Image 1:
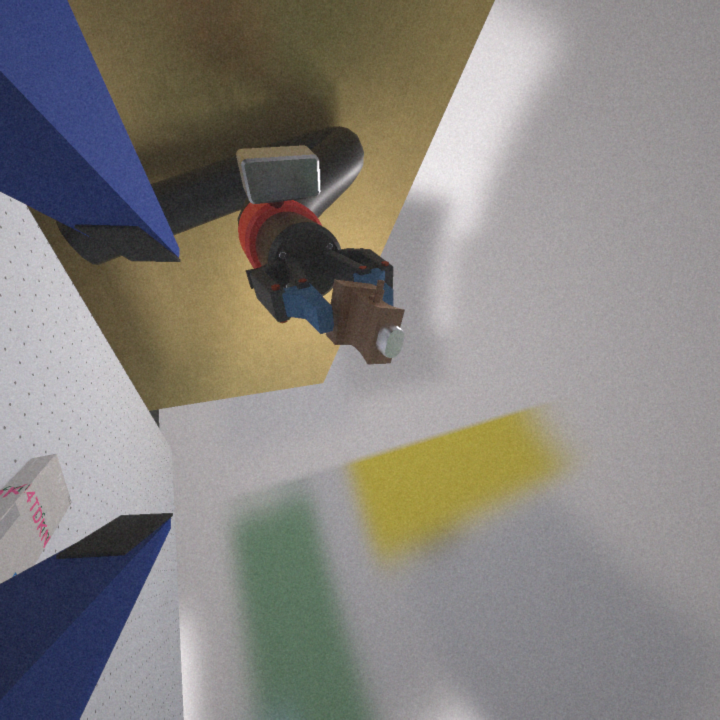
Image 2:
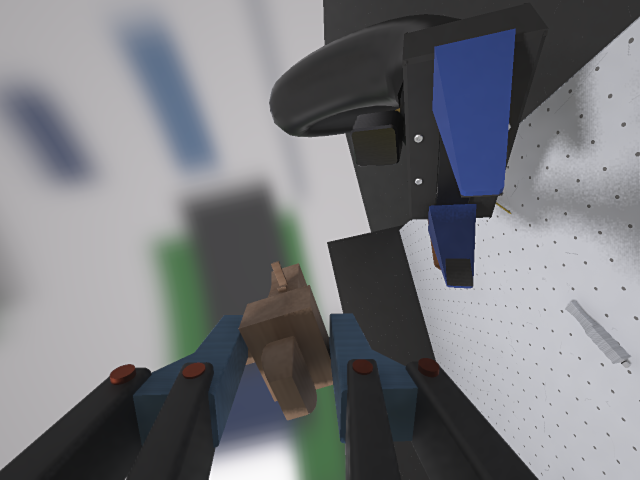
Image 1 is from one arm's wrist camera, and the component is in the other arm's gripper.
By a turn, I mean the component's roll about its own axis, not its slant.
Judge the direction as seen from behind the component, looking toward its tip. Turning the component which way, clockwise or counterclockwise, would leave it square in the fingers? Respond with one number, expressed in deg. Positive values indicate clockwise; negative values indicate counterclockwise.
18.0
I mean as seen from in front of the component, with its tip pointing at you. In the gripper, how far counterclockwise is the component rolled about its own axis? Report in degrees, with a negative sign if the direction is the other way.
-18.0
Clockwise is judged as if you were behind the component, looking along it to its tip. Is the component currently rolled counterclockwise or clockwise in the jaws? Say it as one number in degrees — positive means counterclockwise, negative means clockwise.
18.0
